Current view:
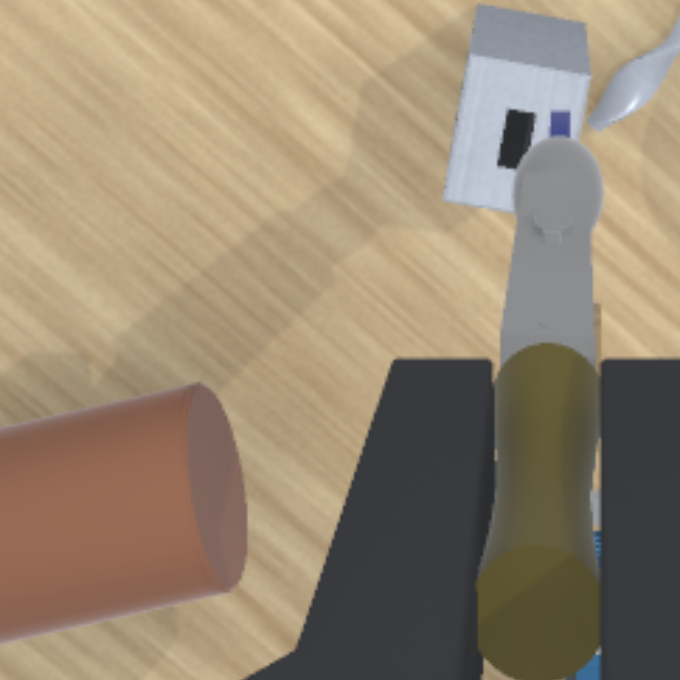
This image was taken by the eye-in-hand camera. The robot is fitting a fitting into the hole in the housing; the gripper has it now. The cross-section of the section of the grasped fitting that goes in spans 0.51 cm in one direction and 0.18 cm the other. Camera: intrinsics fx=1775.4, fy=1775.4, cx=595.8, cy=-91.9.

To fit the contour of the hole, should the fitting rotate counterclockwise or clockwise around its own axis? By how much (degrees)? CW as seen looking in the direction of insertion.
clockwise, 11°
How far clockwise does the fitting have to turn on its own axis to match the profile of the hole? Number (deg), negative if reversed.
+11
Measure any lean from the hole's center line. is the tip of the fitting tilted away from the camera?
no
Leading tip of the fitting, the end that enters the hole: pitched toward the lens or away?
Toward the lens
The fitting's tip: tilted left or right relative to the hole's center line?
right
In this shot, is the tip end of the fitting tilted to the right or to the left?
It's tilted to the right.
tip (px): (560, 134)
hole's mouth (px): (516, 140)
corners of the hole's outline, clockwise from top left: (509, 111), (533, 115), (523, 168), (499, 164)
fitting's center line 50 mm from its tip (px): (547, 422)
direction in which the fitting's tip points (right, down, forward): [0.00, -0.29, 0.96]
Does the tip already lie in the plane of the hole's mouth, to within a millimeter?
no
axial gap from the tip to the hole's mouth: 7.3 mm
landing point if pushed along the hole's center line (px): (559, 112)
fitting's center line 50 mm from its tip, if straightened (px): (569, 347)
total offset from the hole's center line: 5.3 mm
